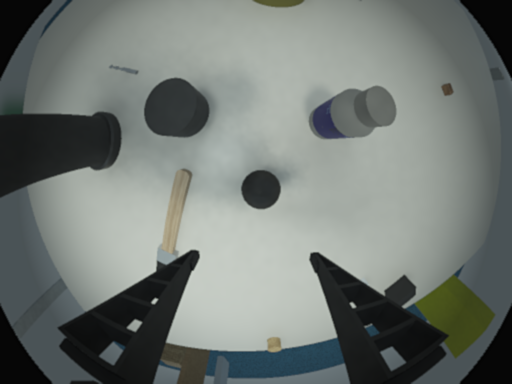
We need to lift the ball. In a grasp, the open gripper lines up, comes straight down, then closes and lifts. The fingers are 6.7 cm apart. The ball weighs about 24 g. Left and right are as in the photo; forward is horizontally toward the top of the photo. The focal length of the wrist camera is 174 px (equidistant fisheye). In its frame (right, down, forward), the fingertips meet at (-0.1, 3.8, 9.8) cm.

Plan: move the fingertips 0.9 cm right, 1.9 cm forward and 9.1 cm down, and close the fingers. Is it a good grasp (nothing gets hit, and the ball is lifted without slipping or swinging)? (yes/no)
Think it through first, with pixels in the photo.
Open fingertips: (232, 189) and (295, 190)
Their height above the table: 2.6 cm
Way in: clear.
The fingers overlap it by 1.7 cm from their tips.
Width at the pads: 4.0 cm
Once gripped, the pads press on it about 10° from head-on.
Weight: about 24 g
Center of mass: (261, 189), 0.1 cm horizontally from the middle of where it's gripped
The pads can hold that.
Answer: yes

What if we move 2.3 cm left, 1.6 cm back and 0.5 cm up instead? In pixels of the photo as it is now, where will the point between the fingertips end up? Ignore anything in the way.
(218, 279)

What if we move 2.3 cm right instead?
(293, 256)

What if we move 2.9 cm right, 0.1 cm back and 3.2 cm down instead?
(292, 233)

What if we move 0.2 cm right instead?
(257, 257)

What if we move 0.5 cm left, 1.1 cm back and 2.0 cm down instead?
(248, 253)

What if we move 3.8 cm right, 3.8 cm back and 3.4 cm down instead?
(297, 267)

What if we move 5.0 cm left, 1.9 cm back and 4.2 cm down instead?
(198, 243)
